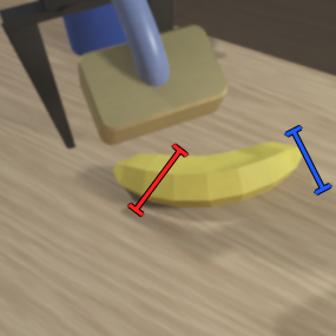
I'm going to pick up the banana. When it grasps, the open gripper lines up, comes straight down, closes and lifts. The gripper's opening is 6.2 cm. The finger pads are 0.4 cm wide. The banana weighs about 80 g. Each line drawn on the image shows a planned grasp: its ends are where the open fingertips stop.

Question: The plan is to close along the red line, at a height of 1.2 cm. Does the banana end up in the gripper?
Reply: Yes.
